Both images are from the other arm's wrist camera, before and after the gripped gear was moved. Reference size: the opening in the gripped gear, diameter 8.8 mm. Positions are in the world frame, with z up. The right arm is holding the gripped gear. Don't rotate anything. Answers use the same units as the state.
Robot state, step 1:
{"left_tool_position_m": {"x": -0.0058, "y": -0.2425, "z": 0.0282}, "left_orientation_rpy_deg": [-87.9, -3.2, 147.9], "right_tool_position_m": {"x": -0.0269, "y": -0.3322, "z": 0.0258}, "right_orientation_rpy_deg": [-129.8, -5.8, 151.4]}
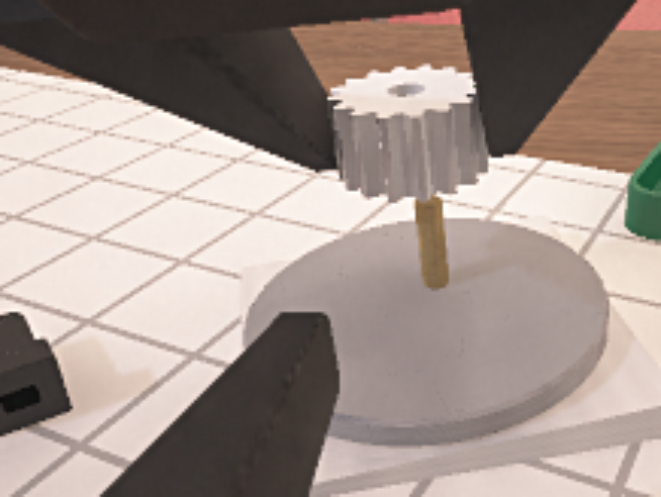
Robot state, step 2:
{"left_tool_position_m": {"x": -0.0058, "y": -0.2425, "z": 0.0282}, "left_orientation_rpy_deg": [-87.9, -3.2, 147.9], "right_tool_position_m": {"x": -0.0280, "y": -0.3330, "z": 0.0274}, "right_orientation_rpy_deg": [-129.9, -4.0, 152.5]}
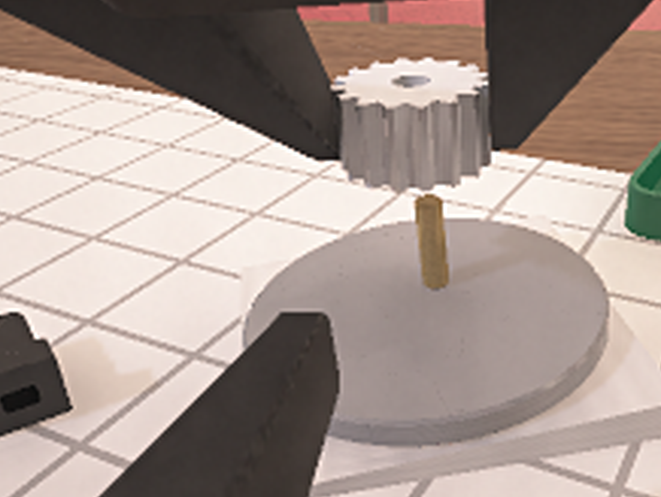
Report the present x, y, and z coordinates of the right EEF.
{"x": -0.0280, "y": -0.3330, "z": 0.0274}
